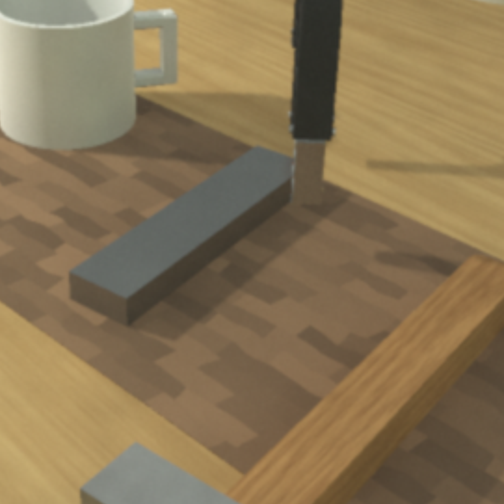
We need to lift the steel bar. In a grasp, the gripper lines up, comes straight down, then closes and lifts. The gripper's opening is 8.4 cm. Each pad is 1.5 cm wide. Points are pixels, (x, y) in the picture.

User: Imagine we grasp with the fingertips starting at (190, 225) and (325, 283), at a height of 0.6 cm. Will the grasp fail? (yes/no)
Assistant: yes
